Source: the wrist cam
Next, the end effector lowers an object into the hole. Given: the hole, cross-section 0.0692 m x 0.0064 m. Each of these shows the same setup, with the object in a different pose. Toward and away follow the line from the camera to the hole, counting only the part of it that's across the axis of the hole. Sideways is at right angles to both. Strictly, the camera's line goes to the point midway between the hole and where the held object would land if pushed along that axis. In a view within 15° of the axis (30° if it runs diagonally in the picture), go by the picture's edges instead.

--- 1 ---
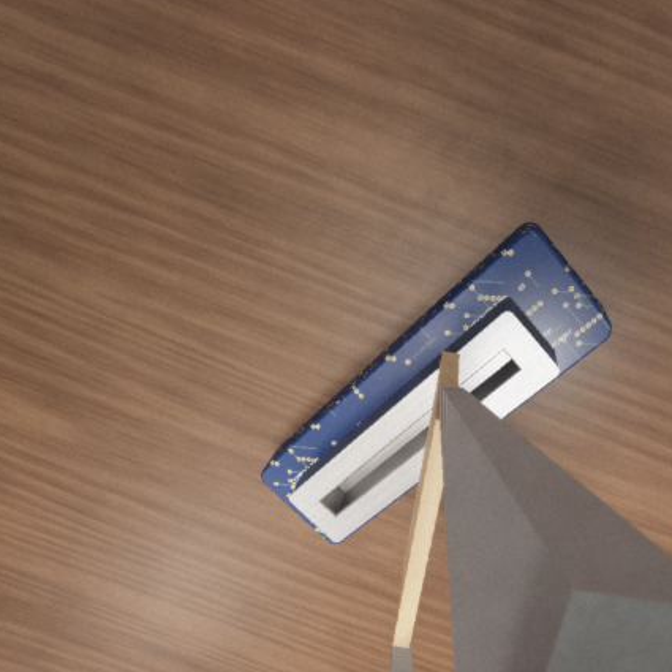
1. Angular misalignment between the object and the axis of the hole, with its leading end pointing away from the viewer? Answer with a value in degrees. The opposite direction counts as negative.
-4
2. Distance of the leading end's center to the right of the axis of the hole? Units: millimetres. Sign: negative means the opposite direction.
6
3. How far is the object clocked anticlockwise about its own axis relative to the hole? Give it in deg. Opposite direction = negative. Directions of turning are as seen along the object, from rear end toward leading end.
38
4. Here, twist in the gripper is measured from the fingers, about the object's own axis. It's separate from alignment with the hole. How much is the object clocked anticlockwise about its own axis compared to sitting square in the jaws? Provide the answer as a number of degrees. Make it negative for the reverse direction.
0
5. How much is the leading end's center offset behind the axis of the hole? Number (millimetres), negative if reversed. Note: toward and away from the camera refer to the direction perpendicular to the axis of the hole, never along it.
4
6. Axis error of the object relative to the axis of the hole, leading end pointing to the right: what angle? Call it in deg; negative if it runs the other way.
-3
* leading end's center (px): (429, 467)
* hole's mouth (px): (411, 440)

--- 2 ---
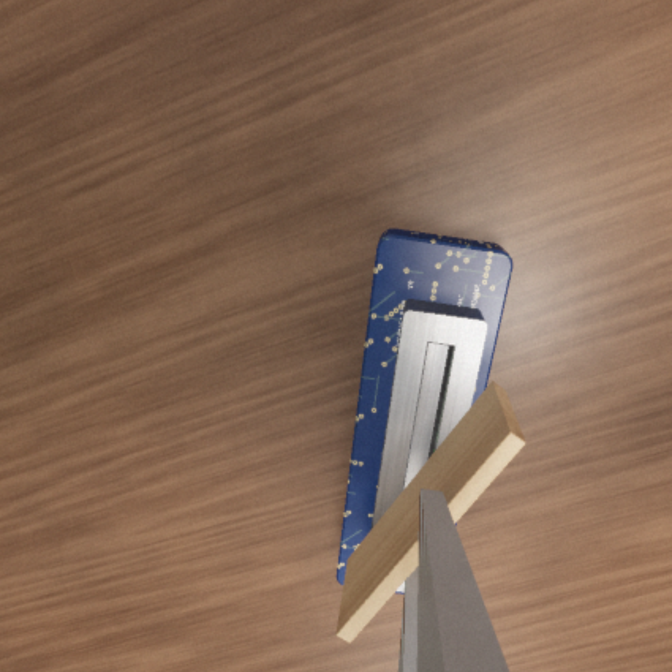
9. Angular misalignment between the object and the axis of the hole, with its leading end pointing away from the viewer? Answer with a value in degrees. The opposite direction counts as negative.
0
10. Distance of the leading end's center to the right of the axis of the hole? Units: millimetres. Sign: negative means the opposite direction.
0
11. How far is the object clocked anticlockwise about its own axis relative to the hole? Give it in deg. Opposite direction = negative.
-27
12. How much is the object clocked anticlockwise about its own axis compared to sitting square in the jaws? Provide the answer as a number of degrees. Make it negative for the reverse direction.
-27
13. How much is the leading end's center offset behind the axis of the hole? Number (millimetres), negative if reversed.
3
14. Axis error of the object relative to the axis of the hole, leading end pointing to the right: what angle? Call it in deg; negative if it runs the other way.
0
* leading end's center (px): (420, 480)
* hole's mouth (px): (419, 468)

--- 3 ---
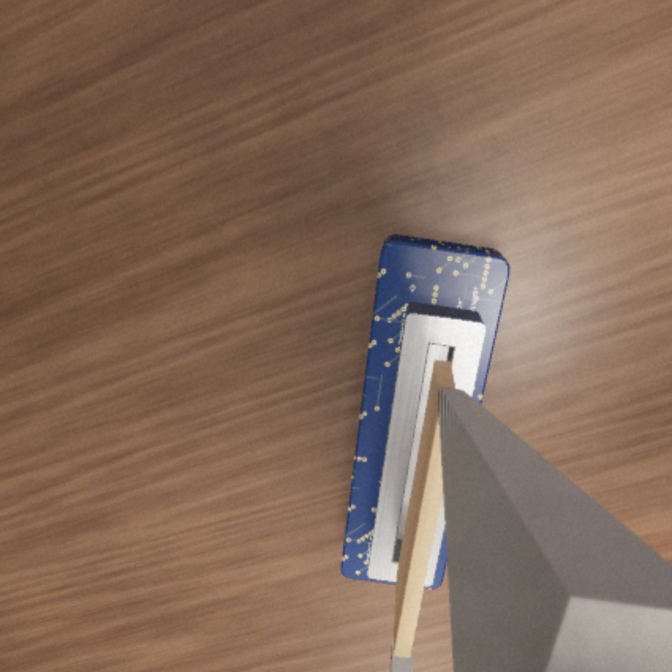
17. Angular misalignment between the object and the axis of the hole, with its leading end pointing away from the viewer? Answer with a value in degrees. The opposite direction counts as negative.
0
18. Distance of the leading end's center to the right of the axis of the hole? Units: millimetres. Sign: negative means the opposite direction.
0
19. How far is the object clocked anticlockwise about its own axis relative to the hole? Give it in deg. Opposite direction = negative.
0
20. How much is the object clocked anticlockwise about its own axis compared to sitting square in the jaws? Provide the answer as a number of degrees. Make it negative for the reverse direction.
0
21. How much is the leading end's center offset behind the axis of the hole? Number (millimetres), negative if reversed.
0
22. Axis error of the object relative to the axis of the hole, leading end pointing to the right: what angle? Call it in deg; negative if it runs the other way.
0
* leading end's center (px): (421, 478)
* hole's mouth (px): (420, 464)

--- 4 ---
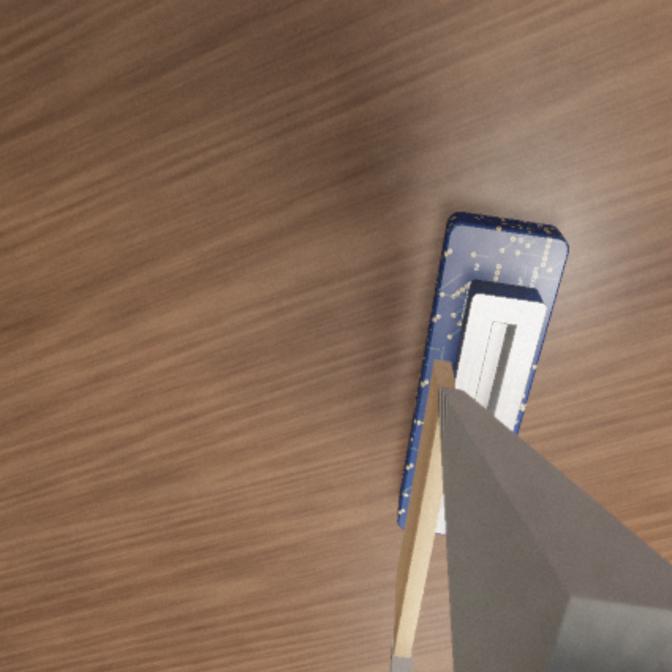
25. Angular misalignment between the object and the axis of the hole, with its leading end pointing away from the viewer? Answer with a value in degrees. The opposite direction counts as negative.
6
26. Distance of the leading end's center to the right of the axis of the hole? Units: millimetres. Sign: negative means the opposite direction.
-18
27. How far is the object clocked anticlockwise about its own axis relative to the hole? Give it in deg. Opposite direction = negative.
0
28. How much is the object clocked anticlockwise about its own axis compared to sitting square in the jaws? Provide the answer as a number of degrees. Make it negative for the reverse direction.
0
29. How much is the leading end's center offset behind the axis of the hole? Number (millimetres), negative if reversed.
-4
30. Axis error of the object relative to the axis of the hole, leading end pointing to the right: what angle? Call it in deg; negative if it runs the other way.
-2
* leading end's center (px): (421, 478)
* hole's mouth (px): (479, 430)

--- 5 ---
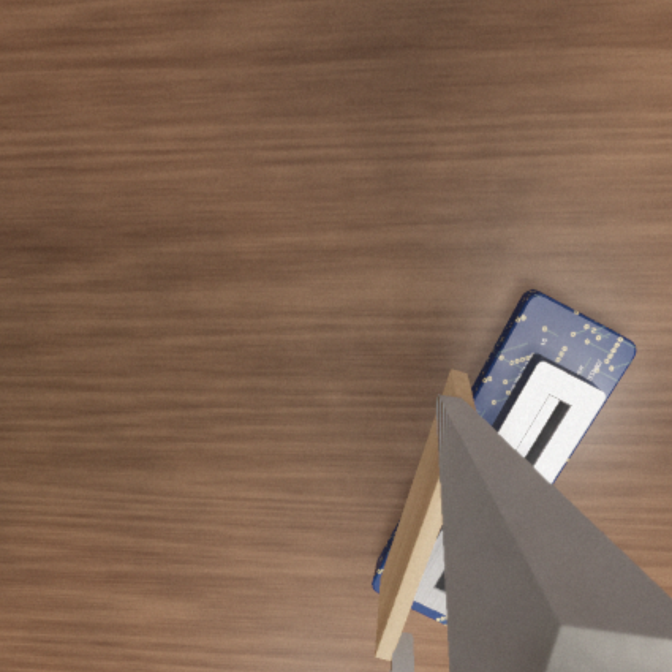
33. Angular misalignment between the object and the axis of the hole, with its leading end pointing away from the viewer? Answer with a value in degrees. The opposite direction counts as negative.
-6
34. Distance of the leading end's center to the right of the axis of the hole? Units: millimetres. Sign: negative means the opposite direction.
-22
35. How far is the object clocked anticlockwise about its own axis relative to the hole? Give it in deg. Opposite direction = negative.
10
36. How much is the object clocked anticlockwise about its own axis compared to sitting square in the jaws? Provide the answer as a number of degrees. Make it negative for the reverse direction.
-8
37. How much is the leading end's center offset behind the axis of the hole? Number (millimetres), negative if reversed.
-12
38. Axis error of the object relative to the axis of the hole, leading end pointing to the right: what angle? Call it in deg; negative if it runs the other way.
-3
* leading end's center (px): (420, 484)
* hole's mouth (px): (497, 502)

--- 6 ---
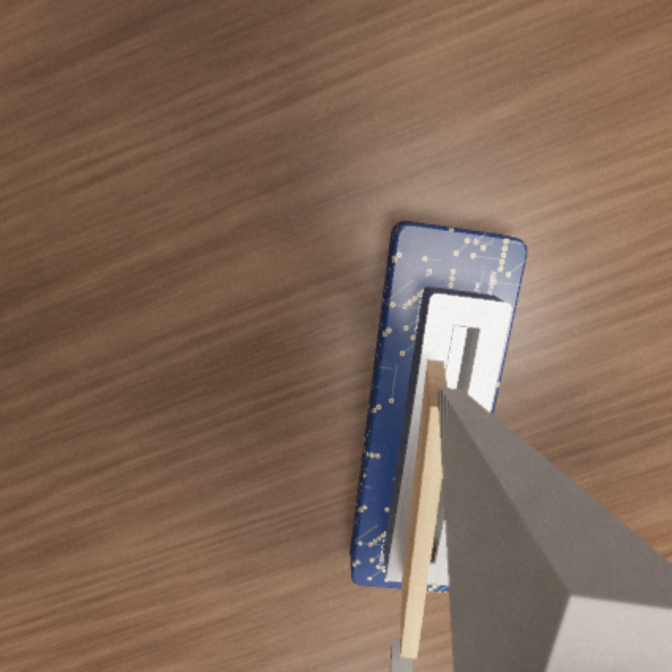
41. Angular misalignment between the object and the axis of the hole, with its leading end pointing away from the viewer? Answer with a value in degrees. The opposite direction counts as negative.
0
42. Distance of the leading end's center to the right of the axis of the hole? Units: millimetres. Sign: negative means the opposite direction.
-8
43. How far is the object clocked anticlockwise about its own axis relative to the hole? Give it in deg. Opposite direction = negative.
3
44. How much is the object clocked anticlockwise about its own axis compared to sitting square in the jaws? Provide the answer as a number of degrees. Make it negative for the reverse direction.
3
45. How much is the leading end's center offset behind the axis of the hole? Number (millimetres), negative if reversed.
3
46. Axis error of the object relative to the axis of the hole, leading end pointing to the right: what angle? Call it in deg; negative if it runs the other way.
7
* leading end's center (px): (421, 478)
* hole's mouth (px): (443, 454)

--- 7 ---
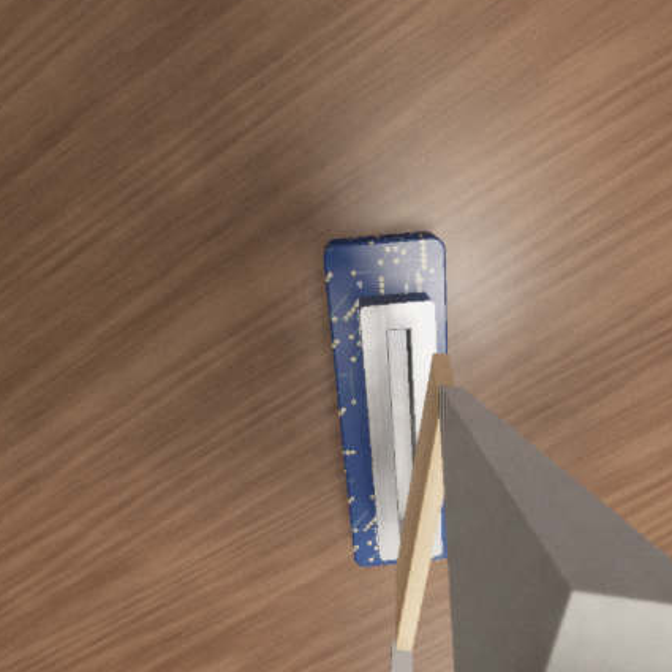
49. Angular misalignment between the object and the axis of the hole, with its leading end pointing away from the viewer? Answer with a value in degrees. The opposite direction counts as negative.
-5
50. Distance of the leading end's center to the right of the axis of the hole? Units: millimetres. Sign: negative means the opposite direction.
2
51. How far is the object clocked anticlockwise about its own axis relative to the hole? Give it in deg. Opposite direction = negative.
-11
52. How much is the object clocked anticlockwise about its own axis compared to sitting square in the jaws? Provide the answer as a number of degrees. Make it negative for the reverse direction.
1
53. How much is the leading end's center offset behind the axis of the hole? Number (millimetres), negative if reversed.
-2
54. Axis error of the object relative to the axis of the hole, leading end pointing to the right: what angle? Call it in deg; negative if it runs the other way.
6
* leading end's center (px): (420, 469)
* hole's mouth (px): (404, 443)

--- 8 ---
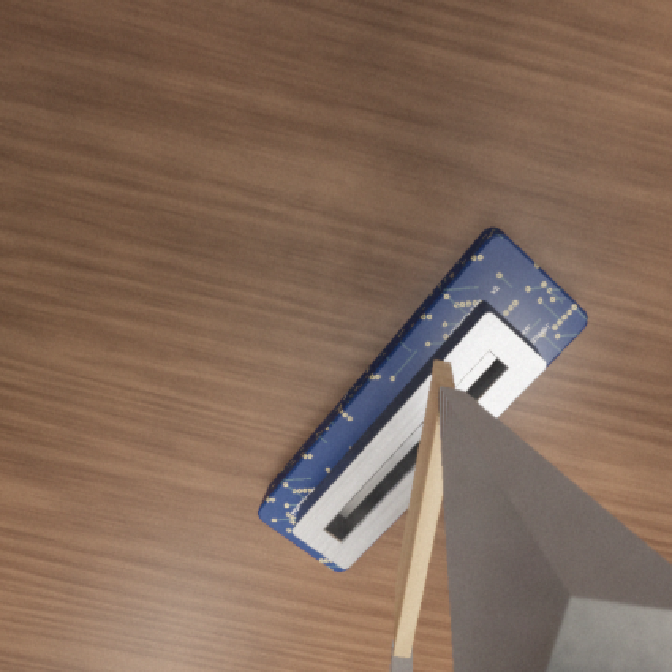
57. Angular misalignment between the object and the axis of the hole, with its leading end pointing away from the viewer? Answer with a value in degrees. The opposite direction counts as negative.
0
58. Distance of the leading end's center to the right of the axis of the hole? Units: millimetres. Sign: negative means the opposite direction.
3
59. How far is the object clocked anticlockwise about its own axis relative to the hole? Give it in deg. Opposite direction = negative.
32
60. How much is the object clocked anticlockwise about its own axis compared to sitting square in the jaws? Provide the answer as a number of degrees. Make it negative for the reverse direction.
0
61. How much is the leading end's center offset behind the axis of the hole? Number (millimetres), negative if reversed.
6
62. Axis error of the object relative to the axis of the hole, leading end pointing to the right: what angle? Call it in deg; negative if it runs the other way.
0
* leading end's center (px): (421, 478)
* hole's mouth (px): (409, 454)
